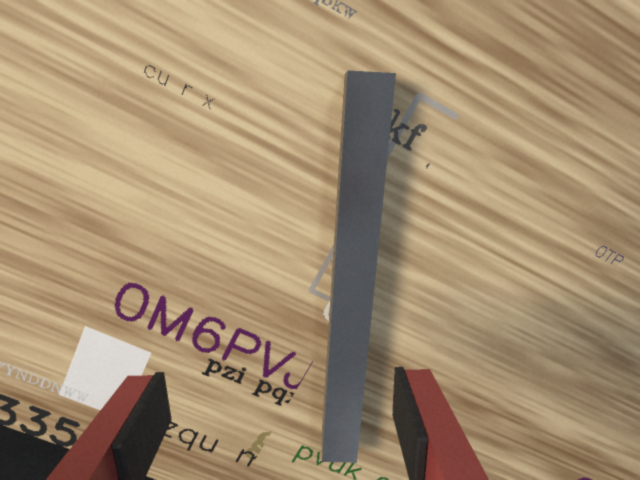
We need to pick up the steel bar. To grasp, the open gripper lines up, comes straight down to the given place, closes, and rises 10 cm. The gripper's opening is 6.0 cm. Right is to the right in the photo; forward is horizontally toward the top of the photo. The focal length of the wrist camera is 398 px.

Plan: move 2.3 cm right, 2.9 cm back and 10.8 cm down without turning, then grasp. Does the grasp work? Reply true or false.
true

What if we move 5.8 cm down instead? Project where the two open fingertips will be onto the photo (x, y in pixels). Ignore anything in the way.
[218, 298] and [365, 295]

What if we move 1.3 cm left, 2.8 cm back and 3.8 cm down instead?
[176, 390] and [335, 387]

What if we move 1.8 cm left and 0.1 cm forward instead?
[100, 392] and [327, 387]

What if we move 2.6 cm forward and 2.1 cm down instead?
[183, 273] and [384, 269]

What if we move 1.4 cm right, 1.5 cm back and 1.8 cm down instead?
[237, 395] and [423, 391]

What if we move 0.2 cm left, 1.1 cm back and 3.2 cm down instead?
[198, 358] and [368, 354]

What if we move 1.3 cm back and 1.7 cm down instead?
[191, 394] and [380, 389]
